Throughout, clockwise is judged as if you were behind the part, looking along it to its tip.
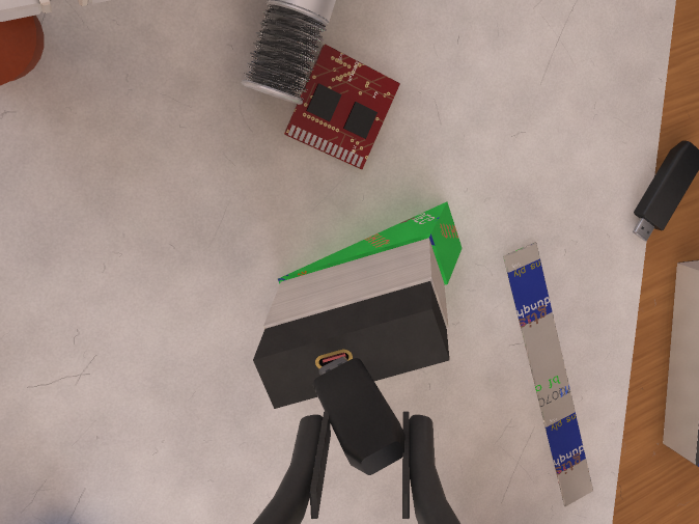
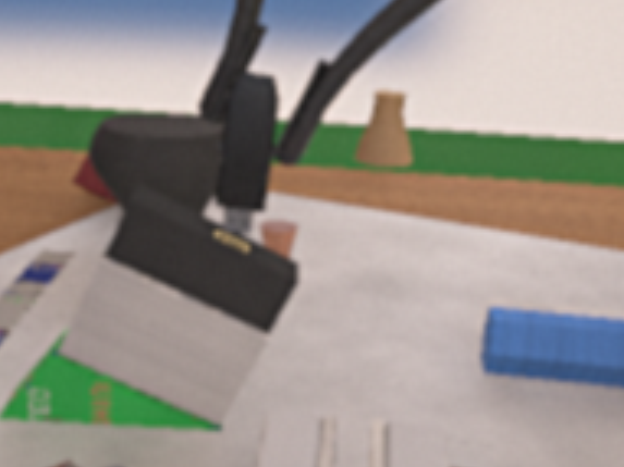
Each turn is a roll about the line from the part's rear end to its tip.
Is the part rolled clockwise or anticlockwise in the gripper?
anticlockwise
